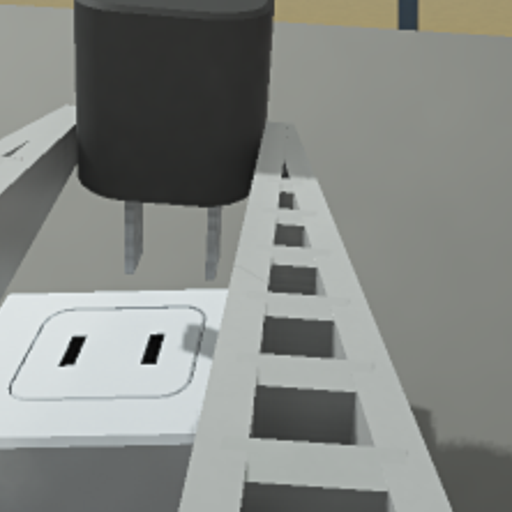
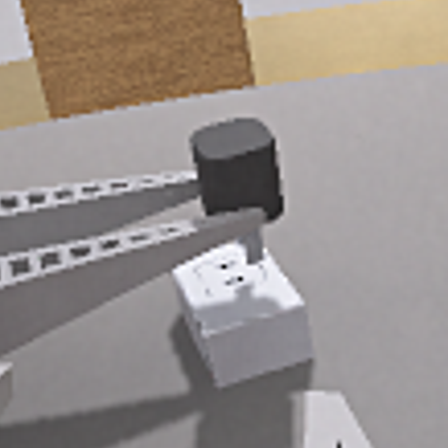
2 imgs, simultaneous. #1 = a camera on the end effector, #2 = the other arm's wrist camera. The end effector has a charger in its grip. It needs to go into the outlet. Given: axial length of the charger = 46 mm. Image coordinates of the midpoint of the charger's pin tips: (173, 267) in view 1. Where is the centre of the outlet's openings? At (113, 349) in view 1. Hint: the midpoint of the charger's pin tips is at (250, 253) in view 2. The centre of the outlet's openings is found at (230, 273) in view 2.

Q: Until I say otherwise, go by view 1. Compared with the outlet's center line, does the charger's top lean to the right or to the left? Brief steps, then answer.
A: Leading end at (173, 267)
30 mm back along its center line: (177, 94)
If it were straight, that would be at (153, 93)
The difference has a component of 23.8 px to the right
At about 6.86 px/mm, that's 23.8 / 6.86 = 3.5 mm
Its top leans asin(3.5 / 30) = 7° that way, so its leading end points to the left
=> right

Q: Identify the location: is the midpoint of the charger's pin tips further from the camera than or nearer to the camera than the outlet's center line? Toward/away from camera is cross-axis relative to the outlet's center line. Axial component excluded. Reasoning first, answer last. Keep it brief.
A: View 1: leading end at (173, 267), outlet at (113, 349)
View 2: leading end at (250, 253), outlet at (230, 273)
Let g be the gap along the axis, d the offset away from view 1's camera, and s the offset to the right in view 1
s ≈ 10.9 mm
In view 1 it looks 10.2 mm out along the axis: 0.8 g + 0.6 d - 0.03 s = 10.2
In view 2 it looks 8.3 mm across the axis (right is positive): 0.9 d + 0.44 s = 8.3
Solving: g = 10.2 mm, d = 3.9 mm
=> further

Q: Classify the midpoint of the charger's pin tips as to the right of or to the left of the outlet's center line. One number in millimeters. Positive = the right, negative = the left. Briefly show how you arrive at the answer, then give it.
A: Leading end at (173, 267), outlet at (113, 349)
Gap along the axis ≈ 10.3 mm
Pushed straight in, it lands at (179, 320)
Its miss has a component of 69.5 px to the right
Scale that way ≈ 6.39 px/mm
Offset = 69.5 / 6.39 = 10.9 mm
=> 10.9
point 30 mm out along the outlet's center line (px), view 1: (87, 178)
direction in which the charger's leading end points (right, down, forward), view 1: [-0.08, 0.94, 0.34]
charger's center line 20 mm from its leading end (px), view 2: (242, 204)
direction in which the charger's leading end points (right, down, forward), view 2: [0.09, 0.76, 0.65]
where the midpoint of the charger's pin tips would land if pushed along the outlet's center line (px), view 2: (255, 278)

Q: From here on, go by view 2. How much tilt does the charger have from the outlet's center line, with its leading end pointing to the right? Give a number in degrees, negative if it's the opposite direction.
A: -1
